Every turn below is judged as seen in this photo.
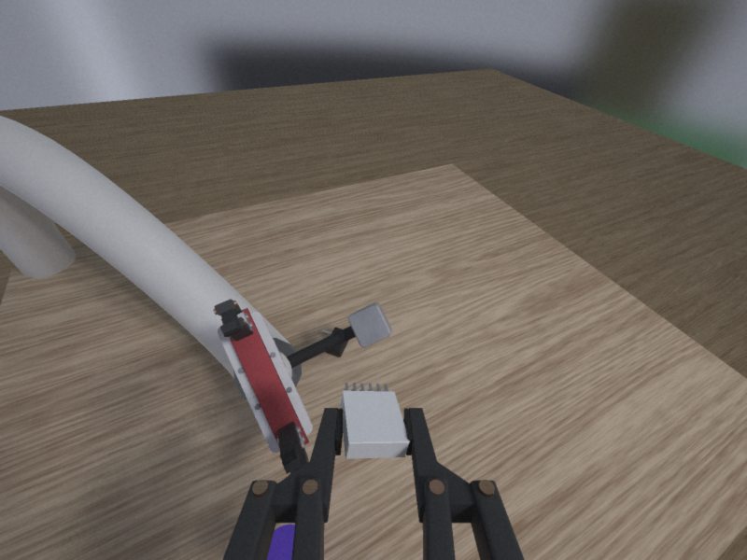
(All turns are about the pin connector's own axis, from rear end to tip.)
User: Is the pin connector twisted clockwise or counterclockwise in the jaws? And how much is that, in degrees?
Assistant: Clockwise, 9.9°
